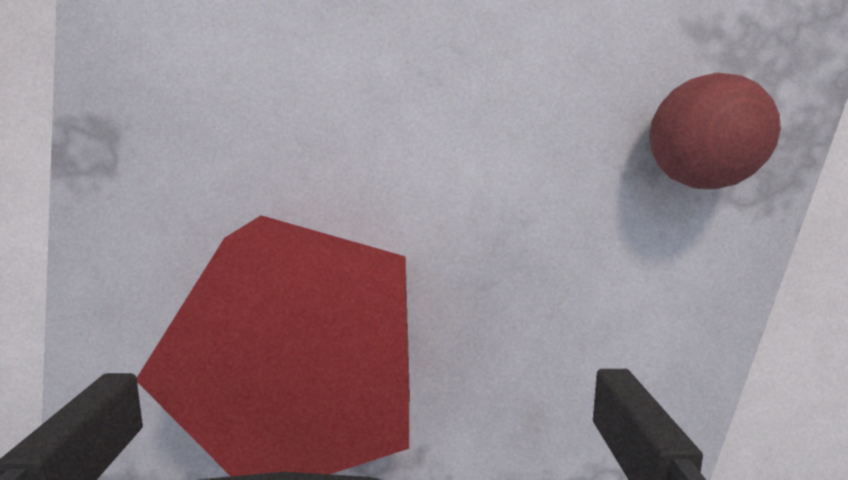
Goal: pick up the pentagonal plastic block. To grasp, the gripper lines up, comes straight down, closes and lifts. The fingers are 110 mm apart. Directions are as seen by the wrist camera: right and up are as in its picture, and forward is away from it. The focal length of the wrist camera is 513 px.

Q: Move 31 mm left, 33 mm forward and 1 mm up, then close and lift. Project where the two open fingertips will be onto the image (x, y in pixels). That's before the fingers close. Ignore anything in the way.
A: (97, 363) and (458, 360)

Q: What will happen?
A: It's held firmly, and lifts cleanly.

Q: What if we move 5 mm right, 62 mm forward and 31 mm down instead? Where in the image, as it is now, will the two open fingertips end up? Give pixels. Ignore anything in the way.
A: (249, 432) and (550, 428)
